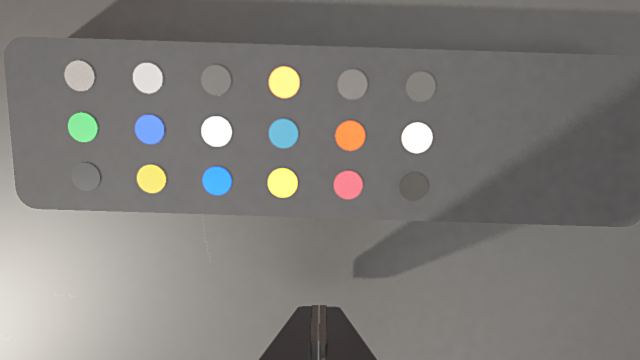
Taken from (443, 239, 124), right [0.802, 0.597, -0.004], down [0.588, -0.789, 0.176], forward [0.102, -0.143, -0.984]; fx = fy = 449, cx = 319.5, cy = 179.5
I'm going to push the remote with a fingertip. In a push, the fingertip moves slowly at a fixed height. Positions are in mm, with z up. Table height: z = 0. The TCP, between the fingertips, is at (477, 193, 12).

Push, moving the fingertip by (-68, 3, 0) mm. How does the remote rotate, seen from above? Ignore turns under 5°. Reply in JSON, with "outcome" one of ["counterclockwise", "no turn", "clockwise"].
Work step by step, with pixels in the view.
The push goes from (319, 313) to (111, 155).
In the view, it goes mostly left.
The center of mass is at (332, 132).
The push's line passes below the center of mass.
Pushing left, below the center of mass, turns it clockwise.
Answer: {"outcome": "clockwise"}

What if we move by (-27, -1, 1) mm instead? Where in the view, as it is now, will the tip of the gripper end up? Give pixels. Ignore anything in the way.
(234, 260)

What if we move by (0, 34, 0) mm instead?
(397, 214)
